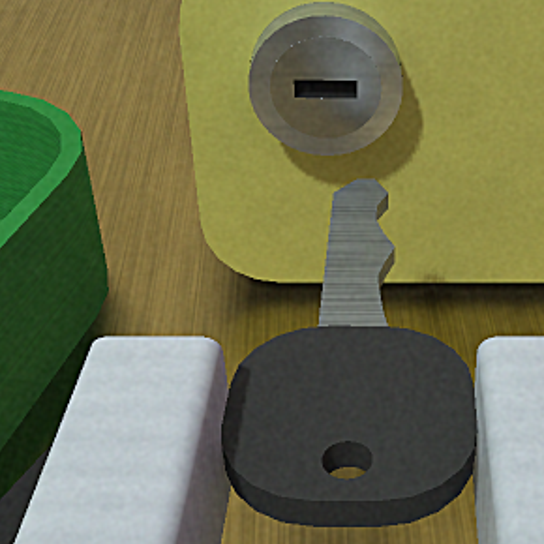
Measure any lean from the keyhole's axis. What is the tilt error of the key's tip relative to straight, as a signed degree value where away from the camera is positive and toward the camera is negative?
+2°

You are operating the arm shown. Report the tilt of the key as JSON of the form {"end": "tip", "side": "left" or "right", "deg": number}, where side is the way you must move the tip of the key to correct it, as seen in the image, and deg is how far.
{"end": "tip", "side": "left", "deg": 3}

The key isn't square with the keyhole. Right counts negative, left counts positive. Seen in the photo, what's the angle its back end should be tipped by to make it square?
-3°

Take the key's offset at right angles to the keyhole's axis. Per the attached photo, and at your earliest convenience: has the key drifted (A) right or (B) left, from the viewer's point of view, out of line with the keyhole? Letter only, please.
A

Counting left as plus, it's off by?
-5 mm

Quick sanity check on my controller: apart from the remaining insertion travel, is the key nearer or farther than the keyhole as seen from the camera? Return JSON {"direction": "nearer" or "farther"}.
{"direction": "farther"}

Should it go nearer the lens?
Yes
